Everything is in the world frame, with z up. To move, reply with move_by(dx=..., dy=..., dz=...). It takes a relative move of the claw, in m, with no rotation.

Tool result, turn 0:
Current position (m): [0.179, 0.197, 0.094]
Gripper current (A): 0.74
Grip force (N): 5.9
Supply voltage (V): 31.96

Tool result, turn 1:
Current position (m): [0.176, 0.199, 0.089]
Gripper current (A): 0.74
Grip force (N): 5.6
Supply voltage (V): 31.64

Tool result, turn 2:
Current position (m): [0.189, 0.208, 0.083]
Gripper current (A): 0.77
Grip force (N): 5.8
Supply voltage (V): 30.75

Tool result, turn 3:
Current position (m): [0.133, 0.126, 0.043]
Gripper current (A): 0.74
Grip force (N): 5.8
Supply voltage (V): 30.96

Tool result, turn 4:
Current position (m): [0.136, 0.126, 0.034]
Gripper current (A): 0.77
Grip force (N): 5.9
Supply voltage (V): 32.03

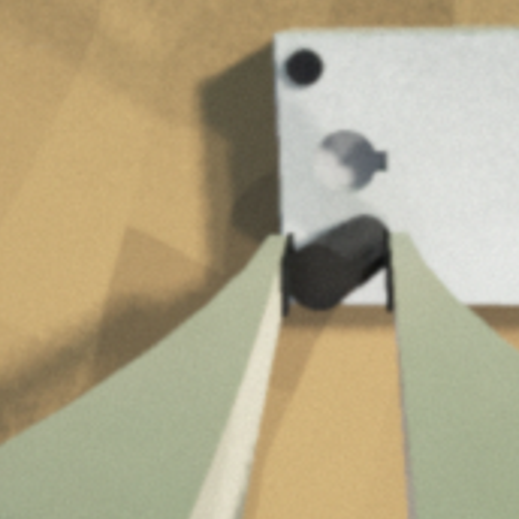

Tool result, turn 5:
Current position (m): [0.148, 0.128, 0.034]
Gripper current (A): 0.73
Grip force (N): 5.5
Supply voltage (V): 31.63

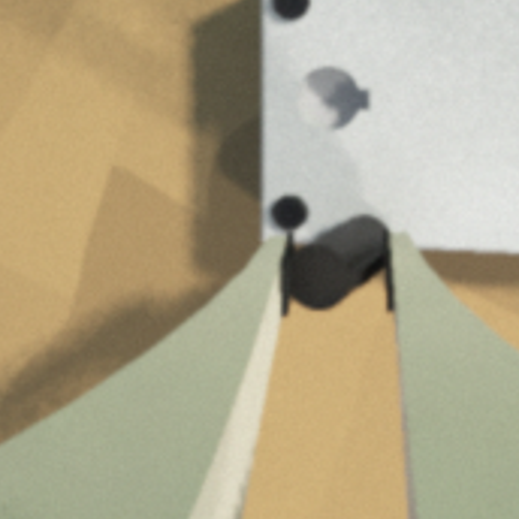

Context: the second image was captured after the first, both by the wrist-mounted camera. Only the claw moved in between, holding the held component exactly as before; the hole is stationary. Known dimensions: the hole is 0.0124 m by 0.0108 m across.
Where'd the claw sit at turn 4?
[0.136, 0.126, 0.034]
